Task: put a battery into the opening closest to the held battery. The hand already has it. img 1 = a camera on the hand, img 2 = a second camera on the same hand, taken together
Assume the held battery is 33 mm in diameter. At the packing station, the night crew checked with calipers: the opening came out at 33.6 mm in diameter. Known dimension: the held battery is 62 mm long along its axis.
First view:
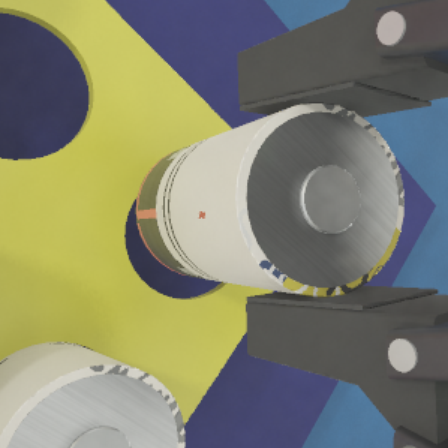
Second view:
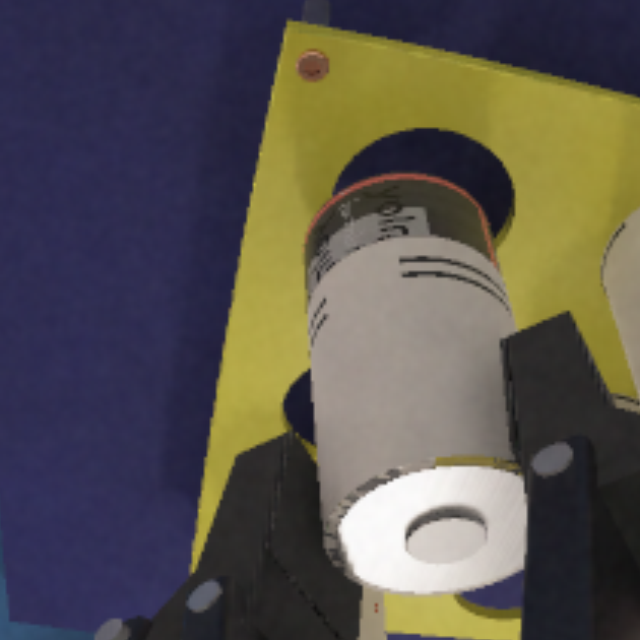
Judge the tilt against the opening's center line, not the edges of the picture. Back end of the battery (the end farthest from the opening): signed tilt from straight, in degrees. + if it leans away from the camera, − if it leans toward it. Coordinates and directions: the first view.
-6°
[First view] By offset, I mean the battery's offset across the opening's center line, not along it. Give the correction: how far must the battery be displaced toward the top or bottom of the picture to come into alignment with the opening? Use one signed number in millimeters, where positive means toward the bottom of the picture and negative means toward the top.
+5.6 mm
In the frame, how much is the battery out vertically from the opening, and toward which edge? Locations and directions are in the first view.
5.6 mm, toward the top edge
